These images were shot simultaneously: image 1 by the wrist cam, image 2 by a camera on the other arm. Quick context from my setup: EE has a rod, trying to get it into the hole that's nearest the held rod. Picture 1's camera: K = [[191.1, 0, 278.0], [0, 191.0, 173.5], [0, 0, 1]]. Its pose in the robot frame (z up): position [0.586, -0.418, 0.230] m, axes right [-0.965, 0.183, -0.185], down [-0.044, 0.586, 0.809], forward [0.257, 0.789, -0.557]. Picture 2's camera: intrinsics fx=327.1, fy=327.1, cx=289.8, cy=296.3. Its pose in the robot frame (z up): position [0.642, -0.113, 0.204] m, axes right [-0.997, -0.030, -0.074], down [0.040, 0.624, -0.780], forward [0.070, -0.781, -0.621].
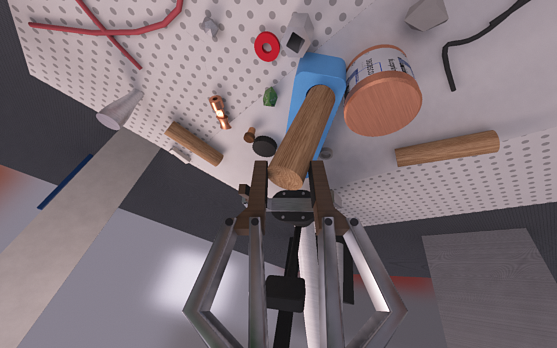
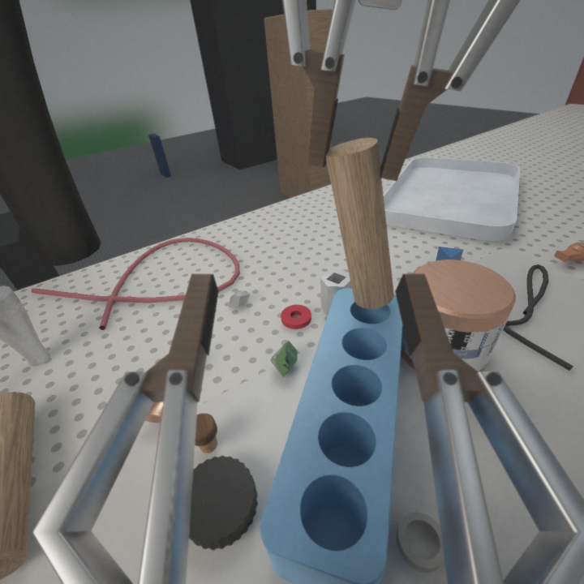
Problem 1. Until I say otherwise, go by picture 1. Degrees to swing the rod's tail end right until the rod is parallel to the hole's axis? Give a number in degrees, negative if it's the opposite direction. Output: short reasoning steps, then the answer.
Leading end at (321, 98)
50 mm back along its center line: (306, 130)
If it were straight, that would be at (317, 132)
The difference has a component of 11.4 px left
At about 1.16 px/mm, that's 11.4 / 1.16 = 9.8 mm
Its tail end leans asin(9.8 / 50) = 11° that way, so its leading end points right
Final answer: 11
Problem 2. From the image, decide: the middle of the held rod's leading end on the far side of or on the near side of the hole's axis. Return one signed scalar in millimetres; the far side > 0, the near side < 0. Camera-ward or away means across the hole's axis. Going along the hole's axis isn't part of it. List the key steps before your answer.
Picture 1: leading end at (321, 98), hole at (319, 97)
Picture 2: leading end at (373, 296), hole at (370, 310)
Let g be the gap along the axis, d the offset away from picture 1's camera, and s the offset to the right in picture 1
s ≈ 2.1 mm
In picture 1 it looks 0.9 mm out along the axis: 0.54 g + 0.84 d - 0.01 s = 0.9
In picture 2 it looks 10.8 mm out along the axis: 0.76 g - 0.65 d + 0.07 s = 10.8
Solving: g = 9.6 mm, d = -5.1 mm
Final answer: -5.1
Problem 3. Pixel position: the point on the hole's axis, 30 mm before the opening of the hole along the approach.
(317, 115)
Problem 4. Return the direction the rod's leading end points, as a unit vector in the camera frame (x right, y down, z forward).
[0.38, -0.76, 0.52]
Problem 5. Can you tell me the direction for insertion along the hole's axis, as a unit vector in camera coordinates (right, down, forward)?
[0.19, -0.81, 0.56]
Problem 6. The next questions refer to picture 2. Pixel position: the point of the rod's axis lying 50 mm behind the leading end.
(364, 235)
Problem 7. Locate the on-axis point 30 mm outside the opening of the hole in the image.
(373, 277)
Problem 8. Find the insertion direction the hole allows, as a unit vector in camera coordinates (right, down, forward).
[0.07, 0.78, 0.62]
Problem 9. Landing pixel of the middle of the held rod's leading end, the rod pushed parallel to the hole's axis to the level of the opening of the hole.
(372, 306)
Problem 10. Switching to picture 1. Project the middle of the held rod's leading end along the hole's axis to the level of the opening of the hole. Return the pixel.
(321, 93)
